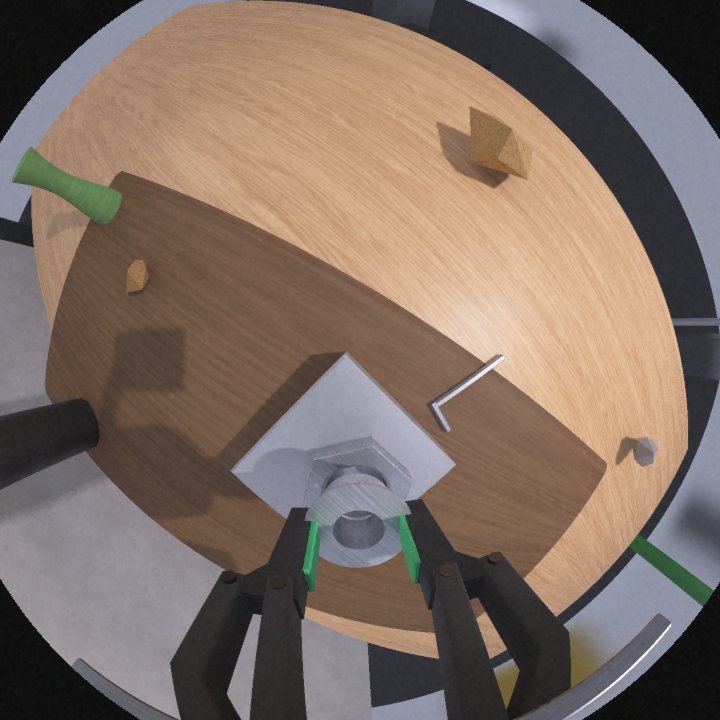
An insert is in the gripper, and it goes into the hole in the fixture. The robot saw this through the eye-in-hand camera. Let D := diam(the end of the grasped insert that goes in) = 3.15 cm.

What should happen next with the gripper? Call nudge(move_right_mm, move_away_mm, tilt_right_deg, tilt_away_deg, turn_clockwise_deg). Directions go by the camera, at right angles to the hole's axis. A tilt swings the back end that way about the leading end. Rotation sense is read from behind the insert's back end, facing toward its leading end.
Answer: nudge(-0.1, 6.6, -1, 5, 0)
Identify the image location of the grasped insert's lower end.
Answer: (356, 503)
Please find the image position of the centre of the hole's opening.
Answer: (356, 495)
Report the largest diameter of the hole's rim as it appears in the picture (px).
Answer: 64 px
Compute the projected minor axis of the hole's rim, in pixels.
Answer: 51 px
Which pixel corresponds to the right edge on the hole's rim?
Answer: (388, 494)
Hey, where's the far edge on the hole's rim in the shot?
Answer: (357, 519)
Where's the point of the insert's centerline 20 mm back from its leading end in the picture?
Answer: (358, 527)
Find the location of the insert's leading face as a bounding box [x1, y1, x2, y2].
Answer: [322, 473, 390, 529]
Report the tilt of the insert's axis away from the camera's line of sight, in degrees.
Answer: 31°
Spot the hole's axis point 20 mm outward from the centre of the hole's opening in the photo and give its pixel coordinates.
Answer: (357, 518)
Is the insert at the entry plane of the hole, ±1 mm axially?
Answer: no
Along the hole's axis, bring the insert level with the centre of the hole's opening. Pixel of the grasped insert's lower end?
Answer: (356, 485)
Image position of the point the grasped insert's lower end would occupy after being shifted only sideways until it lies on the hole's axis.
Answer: (356, 513)
